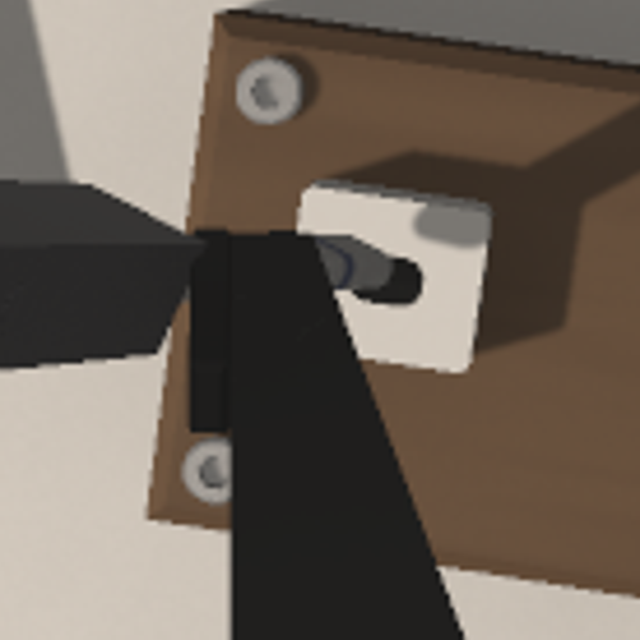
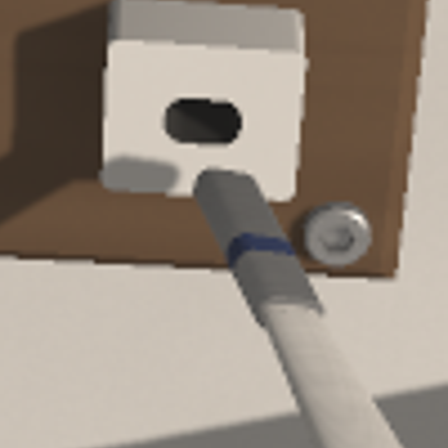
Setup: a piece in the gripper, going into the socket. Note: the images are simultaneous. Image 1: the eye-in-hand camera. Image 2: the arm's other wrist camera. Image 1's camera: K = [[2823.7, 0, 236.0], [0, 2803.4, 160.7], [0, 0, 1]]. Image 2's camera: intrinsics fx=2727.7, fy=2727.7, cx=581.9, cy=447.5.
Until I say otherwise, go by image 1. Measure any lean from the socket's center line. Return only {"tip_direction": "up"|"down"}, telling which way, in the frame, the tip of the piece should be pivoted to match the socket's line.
{"tip_direction": "up"}
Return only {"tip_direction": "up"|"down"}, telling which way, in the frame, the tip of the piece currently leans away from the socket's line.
{"tip_direction": "down"}
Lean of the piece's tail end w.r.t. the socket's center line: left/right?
Left
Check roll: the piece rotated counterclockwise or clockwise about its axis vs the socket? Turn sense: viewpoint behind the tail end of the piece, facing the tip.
Clockwise
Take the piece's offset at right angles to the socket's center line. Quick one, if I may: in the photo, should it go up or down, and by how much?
Down, 2.1 mm
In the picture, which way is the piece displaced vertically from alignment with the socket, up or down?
Up
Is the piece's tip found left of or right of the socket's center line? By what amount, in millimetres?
Left, 1.4 mm
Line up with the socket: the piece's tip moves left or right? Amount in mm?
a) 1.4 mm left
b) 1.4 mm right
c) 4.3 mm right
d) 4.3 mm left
b
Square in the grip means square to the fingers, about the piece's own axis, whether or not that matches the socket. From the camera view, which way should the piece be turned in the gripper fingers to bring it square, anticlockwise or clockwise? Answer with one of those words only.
anticlockwise
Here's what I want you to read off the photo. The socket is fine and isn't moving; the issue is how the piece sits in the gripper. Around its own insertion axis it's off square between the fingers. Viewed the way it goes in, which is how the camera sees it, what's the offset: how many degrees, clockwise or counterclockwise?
25.9 degrees clockwise
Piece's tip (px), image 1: (362, 261)
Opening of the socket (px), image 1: (385, 279)
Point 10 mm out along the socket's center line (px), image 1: (377, 296)
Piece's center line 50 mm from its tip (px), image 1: (85, 269)
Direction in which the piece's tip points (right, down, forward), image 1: [0.37, 0.02, 0.93]
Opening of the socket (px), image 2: (202, 122)
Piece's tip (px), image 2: (224, 186)
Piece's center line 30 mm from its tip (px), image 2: (350, 431)
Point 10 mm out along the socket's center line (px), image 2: (203, 187)
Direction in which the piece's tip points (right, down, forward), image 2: [-0.37, -0.61, 0.70]
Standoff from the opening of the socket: 6.2 mm
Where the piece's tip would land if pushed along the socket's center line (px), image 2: (223, 146)
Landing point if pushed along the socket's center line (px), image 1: (368, 252)
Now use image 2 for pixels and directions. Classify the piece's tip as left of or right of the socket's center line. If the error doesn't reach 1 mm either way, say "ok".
Right
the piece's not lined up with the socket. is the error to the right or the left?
to the right
